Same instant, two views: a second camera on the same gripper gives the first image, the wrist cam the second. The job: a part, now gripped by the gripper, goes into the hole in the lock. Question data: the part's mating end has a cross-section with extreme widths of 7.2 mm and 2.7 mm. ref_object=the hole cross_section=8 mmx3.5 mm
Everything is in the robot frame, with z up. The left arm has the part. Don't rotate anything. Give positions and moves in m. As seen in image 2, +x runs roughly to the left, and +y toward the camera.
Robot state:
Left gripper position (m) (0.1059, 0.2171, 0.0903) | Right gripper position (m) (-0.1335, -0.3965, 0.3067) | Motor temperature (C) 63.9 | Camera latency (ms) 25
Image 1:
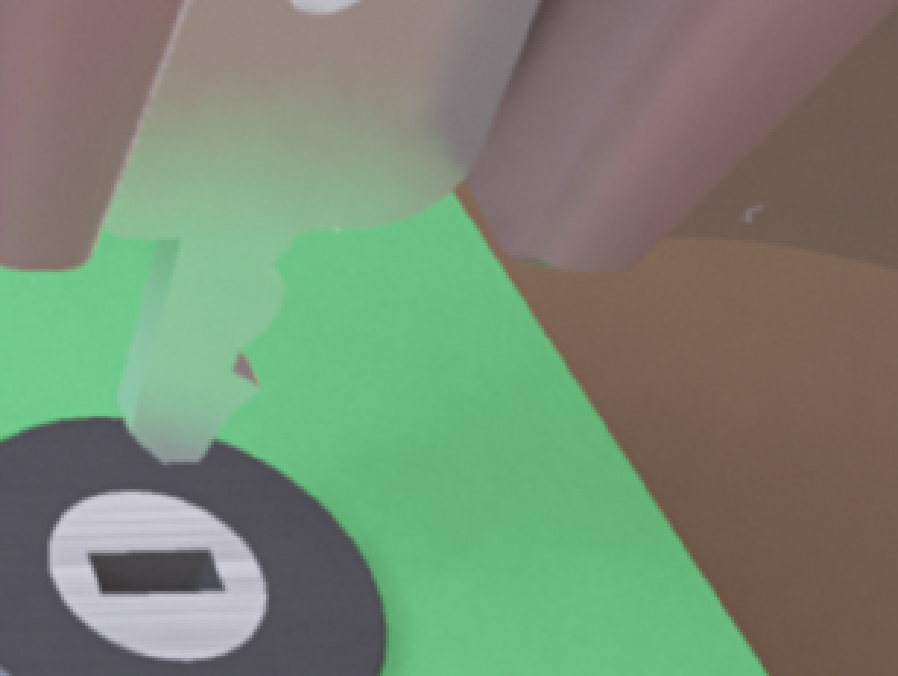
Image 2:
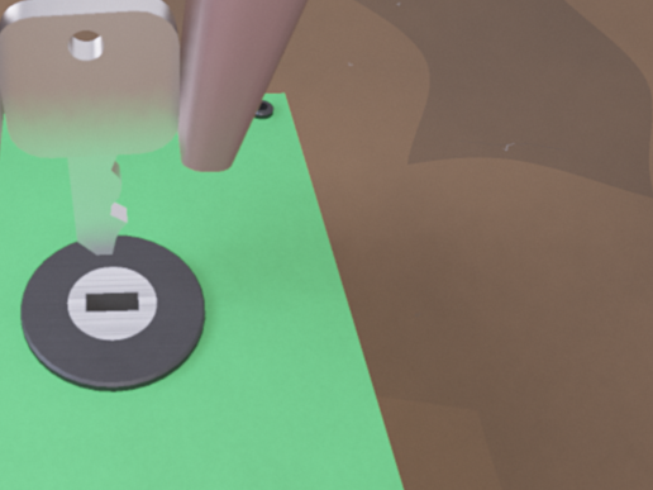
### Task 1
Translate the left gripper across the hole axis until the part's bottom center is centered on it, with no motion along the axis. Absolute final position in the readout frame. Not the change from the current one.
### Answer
(0.1051, 0.2184, 0.0903)
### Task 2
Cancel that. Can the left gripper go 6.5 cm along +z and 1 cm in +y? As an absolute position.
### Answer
(0.1059, 0.2271, 0.1553)
